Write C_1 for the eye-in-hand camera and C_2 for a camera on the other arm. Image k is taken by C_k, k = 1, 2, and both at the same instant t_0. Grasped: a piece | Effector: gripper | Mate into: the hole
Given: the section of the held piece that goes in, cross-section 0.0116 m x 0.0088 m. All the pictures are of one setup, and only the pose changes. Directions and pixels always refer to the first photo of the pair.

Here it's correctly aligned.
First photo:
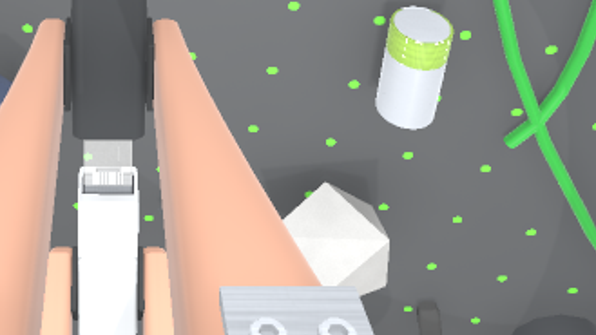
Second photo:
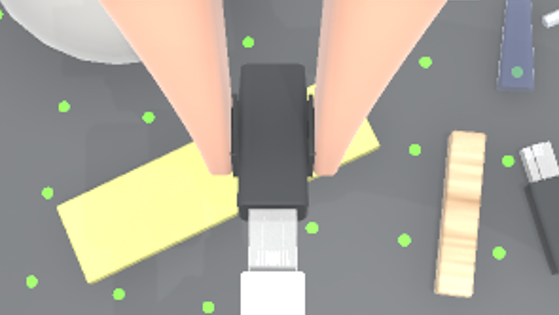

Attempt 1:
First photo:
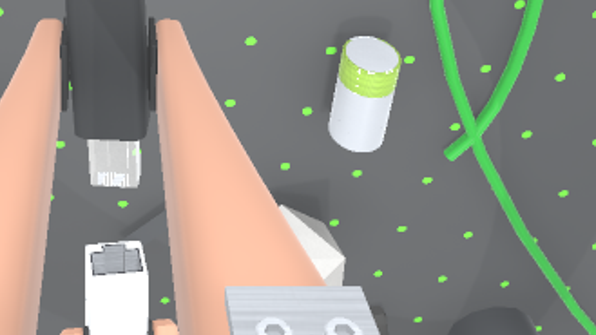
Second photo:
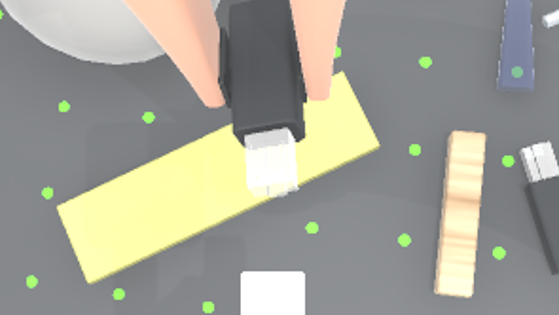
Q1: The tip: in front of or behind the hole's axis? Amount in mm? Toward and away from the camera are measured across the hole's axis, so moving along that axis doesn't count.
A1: 1 mm behind
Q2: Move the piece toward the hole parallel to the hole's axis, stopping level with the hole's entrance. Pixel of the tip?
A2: (115, 257)

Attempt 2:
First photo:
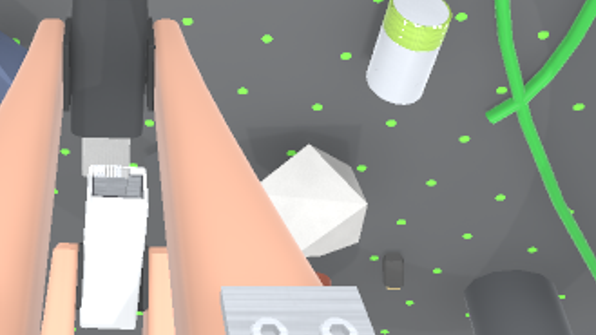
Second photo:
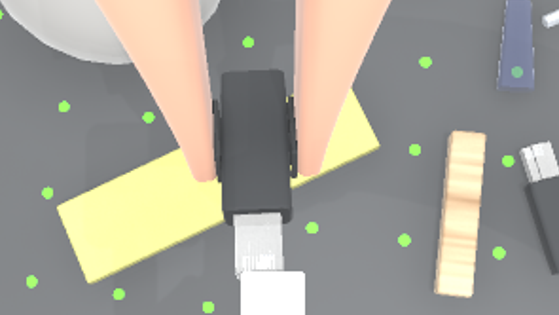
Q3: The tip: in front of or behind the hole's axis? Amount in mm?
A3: 3 mm behind
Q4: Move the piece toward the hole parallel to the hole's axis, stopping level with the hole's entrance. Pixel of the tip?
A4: (105, 174)

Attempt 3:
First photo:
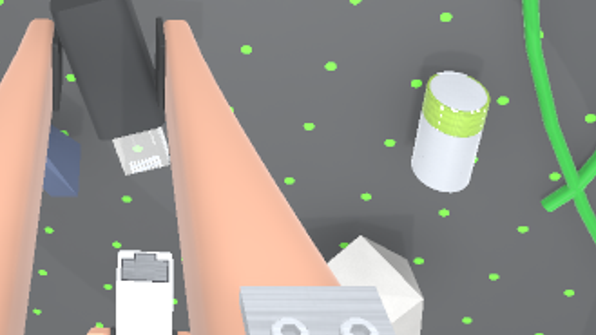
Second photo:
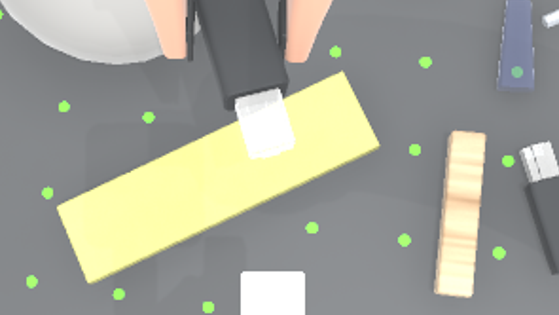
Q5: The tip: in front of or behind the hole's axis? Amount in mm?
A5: 0 mm
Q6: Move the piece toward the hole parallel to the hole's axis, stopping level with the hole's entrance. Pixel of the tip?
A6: (144, 269)

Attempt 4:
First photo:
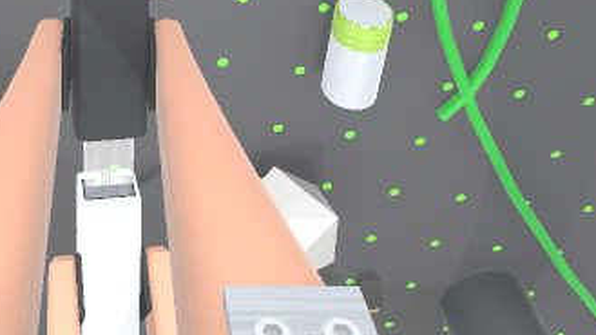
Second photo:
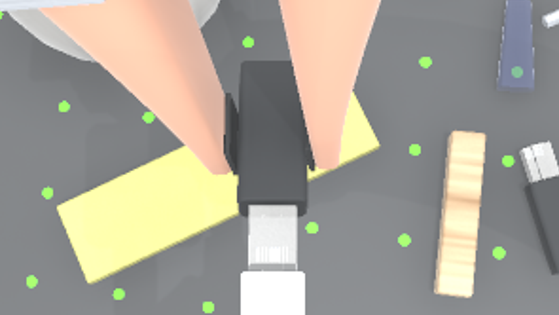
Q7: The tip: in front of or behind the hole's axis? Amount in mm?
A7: 0 mm
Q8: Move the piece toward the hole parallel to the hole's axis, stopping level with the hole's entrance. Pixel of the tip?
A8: (108, 187)
